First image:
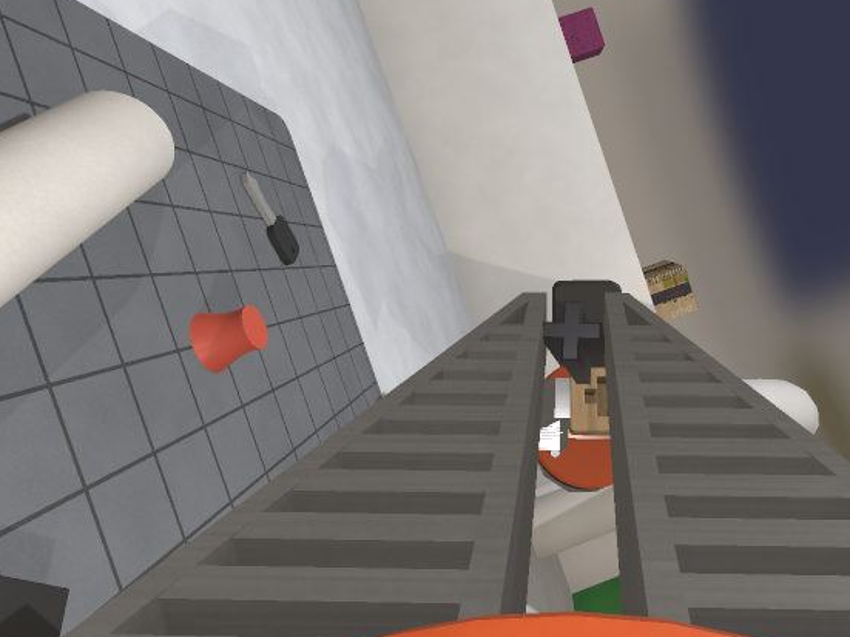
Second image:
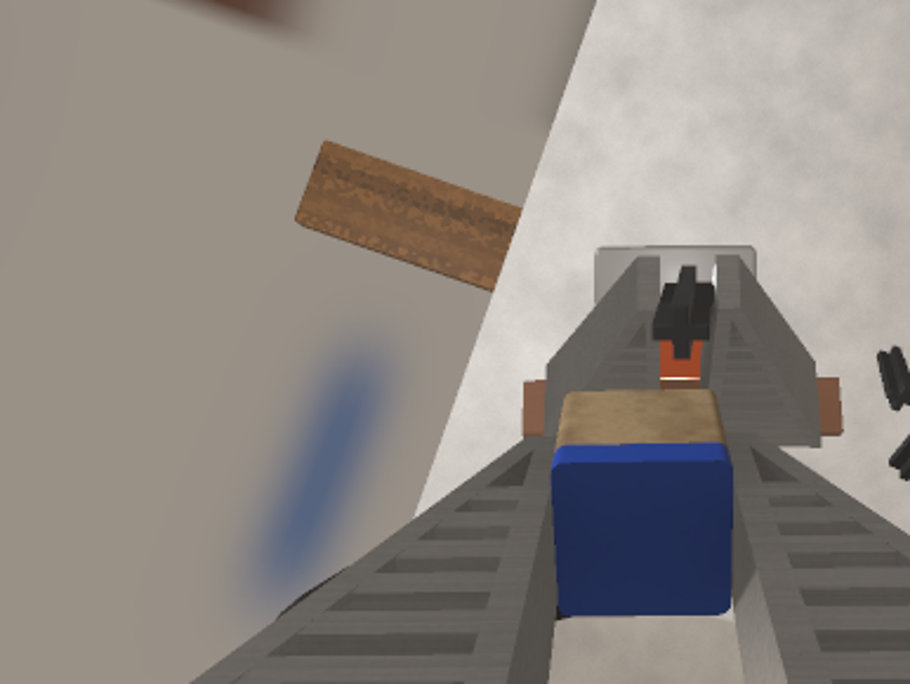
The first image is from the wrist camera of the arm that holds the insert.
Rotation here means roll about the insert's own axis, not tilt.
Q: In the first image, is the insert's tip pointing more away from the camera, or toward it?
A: Away
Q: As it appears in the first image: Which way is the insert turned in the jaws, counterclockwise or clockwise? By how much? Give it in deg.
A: 2.0° clockwise
